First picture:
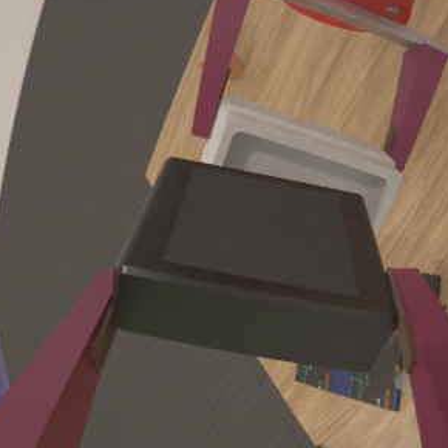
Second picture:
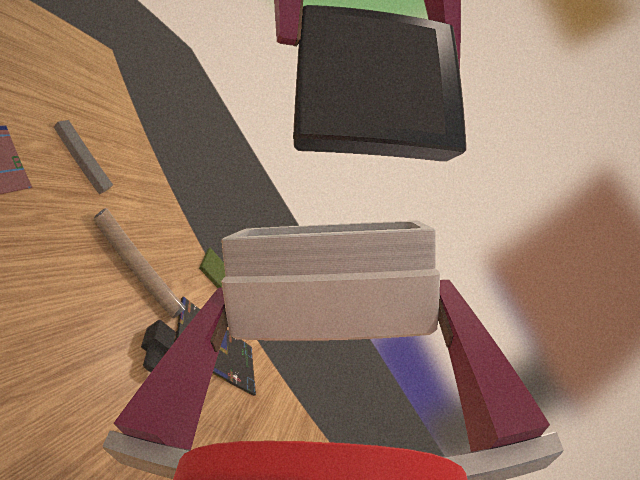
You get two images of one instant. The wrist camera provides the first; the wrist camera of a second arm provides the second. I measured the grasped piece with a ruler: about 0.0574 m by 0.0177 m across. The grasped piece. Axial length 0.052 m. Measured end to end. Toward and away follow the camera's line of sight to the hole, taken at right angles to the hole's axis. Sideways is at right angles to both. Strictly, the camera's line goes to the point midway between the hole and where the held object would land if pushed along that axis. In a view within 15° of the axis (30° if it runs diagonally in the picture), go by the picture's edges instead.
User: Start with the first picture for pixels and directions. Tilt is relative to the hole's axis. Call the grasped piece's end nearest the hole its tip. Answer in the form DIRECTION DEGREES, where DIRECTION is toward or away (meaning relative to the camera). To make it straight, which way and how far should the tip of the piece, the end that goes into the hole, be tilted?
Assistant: away 4

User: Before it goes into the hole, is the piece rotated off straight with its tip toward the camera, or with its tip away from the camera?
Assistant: It's rotated with its tip toward the camera.

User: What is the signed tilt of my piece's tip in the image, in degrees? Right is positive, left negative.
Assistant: 9°

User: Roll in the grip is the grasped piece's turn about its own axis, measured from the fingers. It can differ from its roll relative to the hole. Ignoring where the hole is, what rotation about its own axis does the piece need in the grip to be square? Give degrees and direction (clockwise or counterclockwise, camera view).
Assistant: 14° counterclockwise

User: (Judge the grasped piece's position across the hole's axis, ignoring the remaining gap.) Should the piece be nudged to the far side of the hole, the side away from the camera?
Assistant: Yes

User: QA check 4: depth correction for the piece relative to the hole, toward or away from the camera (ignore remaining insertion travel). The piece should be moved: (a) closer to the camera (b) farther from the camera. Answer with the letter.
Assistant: b

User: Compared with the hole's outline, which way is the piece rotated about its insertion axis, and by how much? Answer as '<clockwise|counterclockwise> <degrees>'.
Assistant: counterclockwise 8

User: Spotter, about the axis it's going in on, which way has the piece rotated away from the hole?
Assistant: Counterclockwise

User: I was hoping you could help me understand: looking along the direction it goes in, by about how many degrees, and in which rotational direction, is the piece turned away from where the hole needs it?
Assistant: 8° counterclockwise

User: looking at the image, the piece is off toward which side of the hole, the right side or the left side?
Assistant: the left side

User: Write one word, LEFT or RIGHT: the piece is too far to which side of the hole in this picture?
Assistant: LEFT
